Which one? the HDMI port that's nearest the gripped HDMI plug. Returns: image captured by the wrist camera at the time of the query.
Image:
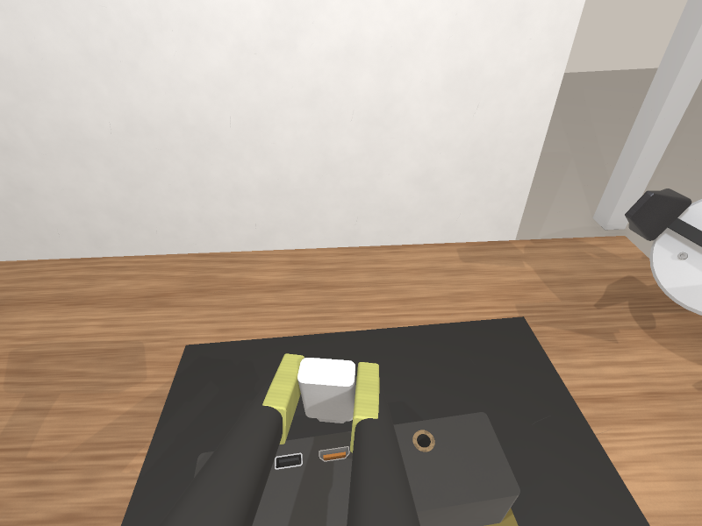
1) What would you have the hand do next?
Swing the gripped HDMI plug's top 5° away from the camera, pivoting on its bottom. Turn it 13° counterclockwise, as seen from its top. Shift the gripped HDMI plug 1.5 mm left and 2.7 mm away from the camera. Then push it straight in.
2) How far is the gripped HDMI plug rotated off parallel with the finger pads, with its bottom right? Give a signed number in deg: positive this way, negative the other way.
3
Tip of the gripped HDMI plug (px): (332, 417)
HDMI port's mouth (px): (334, 454)
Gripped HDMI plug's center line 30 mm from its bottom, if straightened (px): (325, 375)
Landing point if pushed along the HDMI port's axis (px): (338, 459)
